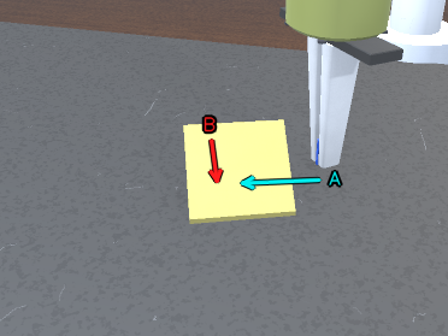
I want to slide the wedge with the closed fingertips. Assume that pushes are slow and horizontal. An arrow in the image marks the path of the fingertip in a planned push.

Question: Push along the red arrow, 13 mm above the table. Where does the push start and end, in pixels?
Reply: From [211, 140] to [216, 180]

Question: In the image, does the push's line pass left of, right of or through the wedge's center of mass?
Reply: Left of it

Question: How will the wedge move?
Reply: It slides, and turns counterclockwise by about 50° (seen from above).
